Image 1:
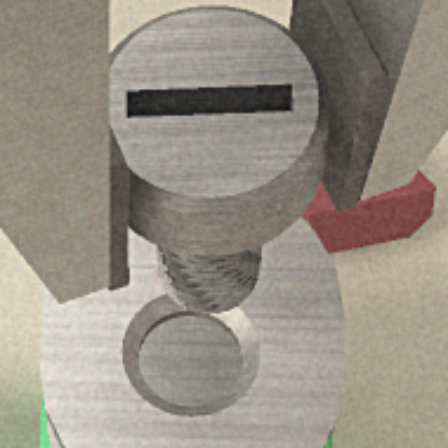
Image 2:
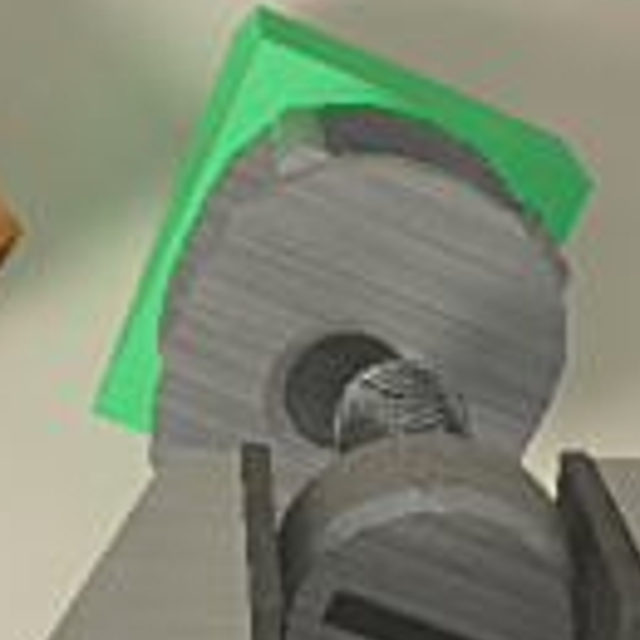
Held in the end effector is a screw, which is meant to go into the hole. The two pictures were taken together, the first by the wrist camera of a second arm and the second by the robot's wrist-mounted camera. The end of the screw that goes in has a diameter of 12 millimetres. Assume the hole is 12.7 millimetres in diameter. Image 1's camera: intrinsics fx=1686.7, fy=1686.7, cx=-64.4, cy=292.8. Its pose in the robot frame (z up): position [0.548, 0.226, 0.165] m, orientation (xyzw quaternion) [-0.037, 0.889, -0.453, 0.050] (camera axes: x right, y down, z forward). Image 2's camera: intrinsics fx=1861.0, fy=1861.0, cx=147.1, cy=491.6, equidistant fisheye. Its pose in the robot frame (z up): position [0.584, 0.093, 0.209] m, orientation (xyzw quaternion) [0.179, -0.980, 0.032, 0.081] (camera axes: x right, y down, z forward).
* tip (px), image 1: (208, 269)
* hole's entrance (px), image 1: (190, 352)
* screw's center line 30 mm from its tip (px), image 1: (208, 147)
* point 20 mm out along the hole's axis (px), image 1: (196, 284)
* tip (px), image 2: (401, 418)
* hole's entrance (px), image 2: (350, 400)
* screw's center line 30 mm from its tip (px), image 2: (422, 579)
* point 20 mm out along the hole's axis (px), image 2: (367, 490)
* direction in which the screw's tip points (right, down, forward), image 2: [0.07, -0.44, 0.90]
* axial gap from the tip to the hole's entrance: 13.4 mm
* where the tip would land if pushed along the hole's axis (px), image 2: (387, 362)
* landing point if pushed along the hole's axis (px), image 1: (204, 314)
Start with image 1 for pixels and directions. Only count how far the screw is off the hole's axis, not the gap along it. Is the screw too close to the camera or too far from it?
Too far
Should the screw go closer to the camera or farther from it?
Closer
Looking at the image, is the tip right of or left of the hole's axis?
right
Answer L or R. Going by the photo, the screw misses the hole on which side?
R
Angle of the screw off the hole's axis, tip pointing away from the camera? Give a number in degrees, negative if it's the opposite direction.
+1.2
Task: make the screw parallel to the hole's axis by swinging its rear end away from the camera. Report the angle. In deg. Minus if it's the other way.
+1.2
